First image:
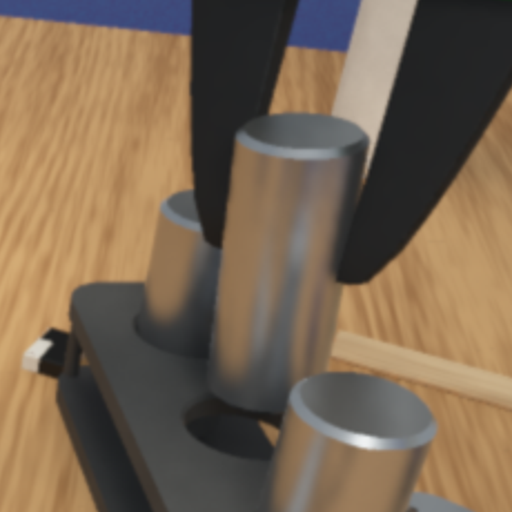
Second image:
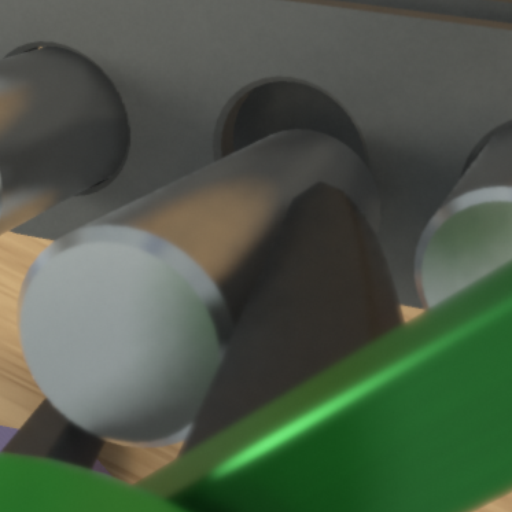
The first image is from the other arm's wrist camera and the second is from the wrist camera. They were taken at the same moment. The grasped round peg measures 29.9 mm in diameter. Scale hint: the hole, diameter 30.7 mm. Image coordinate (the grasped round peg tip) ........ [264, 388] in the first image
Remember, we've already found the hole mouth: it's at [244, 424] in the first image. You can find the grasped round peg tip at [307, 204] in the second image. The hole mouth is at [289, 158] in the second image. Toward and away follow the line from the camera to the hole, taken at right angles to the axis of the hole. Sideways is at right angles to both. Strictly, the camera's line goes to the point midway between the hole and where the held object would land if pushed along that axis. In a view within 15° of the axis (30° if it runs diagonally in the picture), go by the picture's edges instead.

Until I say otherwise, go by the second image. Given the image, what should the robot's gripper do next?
Swing the grasped round peg's tail end 2° left and 5° down in the image, pivoting on its leading end. Shift the grasped round peg 6.1 mm left and 6.7 mm up in the image. Then slide it straight in.
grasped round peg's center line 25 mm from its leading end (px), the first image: [277, 302]
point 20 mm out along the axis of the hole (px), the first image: [262, 358]
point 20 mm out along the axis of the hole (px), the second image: [245, 190]
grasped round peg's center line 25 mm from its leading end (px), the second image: [257, 241]
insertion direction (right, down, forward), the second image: [0.21, -0.33, 0.92]
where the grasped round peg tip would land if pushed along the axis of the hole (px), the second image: [320, 192]
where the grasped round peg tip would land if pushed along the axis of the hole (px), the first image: [258, 410]
